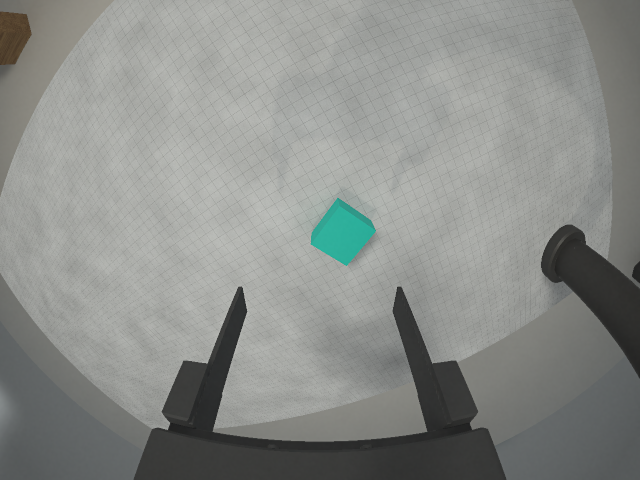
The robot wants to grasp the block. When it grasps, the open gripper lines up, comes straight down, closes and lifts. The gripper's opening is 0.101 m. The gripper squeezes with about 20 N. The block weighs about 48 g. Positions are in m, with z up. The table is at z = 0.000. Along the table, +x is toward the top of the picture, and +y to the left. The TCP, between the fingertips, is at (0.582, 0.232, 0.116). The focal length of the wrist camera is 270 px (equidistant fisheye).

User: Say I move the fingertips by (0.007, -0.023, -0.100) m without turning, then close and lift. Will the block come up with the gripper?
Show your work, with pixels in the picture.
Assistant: Open fingertips: (292, 230) and (394, 230)
Their height above the table: 0.016 m
Way in: clear.
The fingers overlap it by 0.011 m from their tips.
Width at the pads: 0.061 m
Once gripped, the pads press on it head-on.
Weight: about 48 g
Center of mass: (342, 231), 0.003 m horizontally from the middle of where it's gripped
The pads can hold that.
Answer: Yes.

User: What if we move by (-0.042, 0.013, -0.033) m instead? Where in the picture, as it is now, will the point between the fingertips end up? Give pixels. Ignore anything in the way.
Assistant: (305, 314)

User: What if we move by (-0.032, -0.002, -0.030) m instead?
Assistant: (322, 308)
